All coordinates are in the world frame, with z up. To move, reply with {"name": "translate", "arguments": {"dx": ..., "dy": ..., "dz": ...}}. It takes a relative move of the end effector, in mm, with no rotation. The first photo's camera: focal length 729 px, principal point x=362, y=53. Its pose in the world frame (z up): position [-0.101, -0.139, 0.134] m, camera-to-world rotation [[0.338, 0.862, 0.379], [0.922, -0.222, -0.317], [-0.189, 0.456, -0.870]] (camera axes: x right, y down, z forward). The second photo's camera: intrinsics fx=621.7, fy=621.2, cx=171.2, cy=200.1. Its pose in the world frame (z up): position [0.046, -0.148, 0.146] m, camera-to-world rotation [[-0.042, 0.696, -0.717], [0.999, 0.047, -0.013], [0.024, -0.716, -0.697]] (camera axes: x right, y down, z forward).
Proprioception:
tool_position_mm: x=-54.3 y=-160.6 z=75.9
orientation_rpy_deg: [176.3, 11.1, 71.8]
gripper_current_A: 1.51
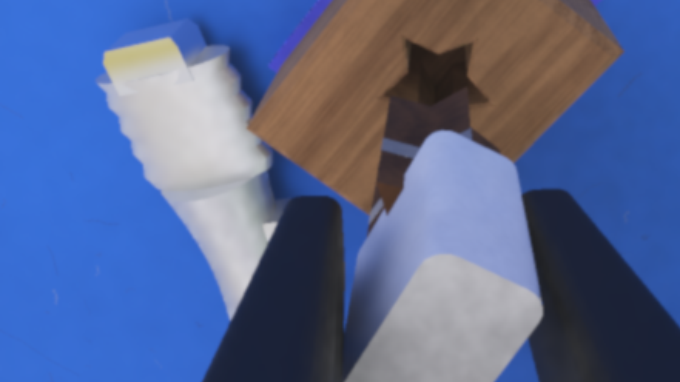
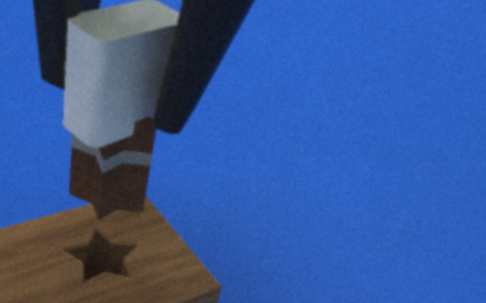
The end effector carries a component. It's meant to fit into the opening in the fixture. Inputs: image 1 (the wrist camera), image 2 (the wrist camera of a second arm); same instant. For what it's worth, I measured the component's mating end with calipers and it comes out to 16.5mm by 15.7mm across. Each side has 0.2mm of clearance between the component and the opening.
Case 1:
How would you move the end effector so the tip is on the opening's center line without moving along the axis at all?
{"name": "translate", "arguments": {"dx": 0.0, "dy": 0.0, "dz": 0.0}}
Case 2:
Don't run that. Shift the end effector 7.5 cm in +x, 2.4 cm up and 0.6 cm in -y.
{"name": "translate", "arguments": {"dx": 75.0, "dy": -6.0, "dz": 24.0}}
